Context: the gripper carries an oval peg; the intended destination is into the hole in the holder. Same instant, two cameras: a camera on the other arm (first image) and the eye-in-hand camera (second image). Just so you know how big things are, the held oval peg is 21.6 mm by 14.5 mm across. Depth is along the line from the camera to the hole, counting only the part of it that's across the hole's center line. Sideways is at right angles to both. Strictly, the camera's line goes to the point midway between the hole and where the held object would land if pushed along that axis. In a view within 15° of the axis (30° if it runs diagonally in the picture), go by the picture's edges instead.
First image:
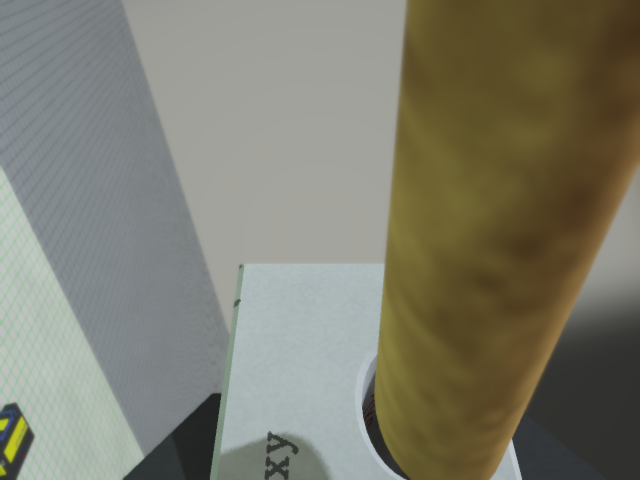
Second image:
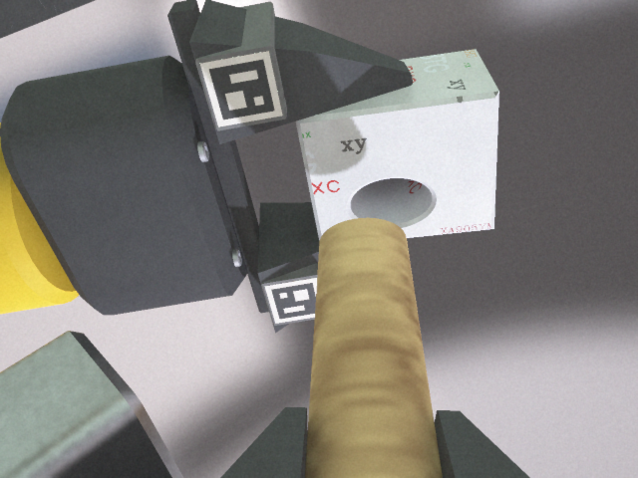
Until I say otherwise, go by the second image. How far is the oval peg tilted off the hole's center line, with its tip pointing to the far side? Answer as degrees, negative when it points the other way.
1
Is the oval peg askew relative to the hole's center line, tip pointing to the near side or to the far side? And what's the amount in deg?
far side, 1°
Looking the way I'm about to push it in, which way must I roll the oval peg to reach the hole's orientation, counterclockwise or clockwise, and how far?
Counterclockwise, 2°.
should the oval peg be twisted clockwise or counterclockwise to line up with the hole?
counterclockwise
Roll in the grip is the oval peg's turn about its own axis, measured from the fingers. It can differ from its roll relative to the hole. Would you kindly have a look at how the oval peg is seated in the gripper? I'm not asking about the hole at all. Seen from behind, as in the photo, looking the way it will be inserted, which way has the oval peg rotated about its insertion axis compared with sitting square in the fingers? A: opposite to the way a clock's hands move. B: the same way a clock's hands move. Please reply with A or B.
A
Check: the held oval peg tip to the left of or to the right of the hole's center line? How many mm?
left, 8 mm
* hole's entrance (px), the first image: (414, 402)
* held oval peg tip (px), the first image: (439, 398)
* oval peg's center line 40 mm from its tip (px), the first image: (519, 68)
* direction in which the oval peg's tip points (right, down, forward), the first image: [0.02, 0.71, 0.70]
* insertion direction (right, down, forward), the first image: [0.00, 0.71, 0.70]
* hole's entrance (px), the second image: (391, 204)
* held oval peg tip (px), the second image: (362, 242)
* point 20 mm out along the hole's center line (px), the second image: (397, 250)
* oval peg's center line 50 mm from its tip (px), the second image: (369, 410)
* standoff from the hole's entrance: 15 mm
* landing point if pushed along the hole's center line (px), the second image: (361, 207)
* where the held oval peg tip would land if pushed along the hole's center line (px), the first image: (422, 458)
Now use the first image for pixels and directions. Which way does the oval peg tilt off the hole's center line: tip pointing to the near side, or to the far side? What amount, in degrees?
far side, 1°
